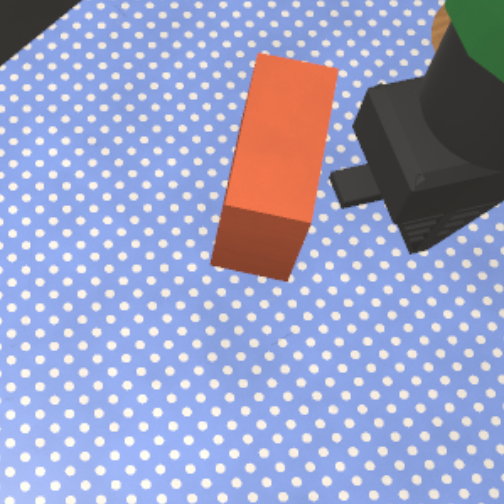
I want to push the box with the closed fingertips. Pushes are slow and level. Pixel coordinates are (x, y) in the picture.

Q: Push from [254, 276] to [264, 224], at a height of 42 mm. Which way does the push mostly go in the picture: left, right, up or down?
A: up

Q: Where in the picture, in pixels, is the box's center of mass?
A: [272, 169]

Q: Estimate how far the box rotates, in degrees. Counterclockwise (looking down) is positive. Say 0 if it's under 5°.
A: 0
